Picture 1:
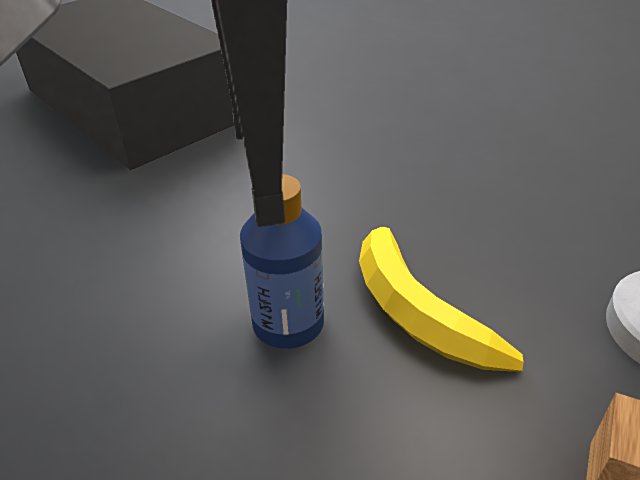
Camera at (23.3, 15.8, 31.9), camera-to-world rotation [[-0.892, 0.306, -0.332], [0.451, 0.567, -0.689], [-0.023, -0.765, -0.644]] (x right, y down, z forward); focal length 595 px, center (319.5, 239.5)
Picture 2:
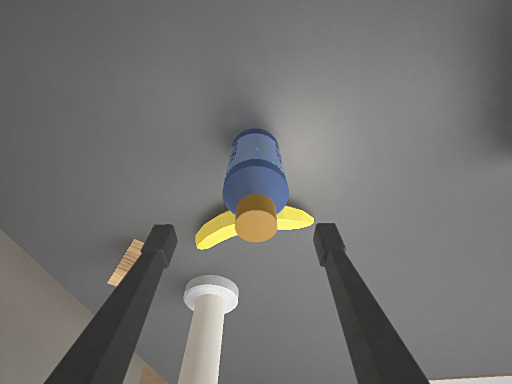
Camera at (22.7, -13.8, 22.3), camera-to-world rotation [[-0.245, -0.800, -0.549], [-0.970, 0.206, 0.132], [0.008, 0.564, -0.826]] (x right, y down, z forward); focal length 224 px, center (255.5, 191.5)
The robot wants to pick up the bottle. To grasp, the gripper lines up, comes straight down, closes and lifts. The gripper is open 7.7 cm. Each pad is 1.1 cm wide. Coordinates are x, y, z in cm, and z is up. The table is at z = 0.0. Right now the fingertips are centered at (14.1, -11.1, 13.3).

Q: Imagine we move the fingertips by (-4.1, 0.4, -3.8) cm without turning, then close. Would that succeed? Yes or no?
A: No

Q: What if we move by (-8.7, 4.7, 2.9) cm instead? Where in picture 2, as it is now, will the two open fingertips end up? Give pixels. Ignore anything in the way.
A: (156, 363) and (267, 362)

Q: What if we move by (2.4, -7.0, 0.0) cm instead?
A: (294, 168) and (462, 167)
